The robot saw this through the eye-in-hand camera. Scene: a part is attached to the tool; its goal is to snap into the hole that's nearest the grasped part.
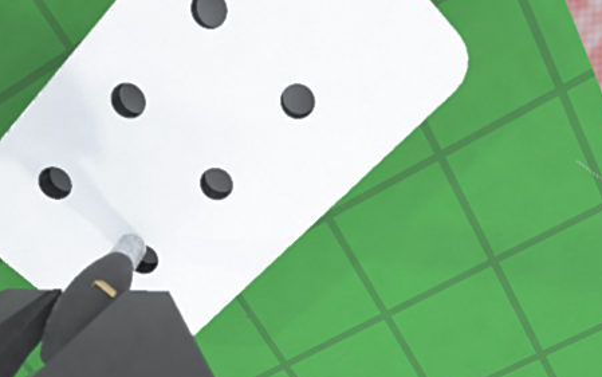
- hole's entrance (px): (142, 259)
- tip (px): (132, 246)
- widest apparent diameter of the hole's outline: 33 px
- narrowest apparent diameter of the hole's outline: 29 px
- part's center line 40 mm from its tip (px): (56, 353)
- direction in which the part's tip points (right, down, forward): [0.01, -0.44, 0.90]
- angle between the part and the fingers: 3°

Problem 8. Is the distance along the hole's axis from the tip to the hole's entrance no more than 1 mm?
yes
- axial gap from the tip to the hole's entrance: 0 mm
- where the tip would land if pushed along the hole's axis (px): (132, 245)

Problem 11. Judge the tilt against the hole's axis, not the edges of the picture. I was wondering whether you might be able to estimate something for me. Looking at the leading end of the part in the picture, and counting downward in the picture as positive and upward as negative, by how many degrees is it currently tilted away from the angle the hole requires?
-2°

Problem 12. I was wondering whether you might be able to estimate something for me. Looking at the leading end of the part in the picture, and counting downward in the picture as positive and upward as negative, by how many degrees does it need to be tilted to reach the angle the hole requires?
+2°

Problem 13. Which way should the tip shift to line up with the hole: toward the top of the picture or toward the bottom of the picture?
down

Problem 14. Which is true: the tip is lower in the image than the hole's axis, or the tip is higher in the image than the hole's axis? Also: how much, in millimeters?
higher, 3 mm
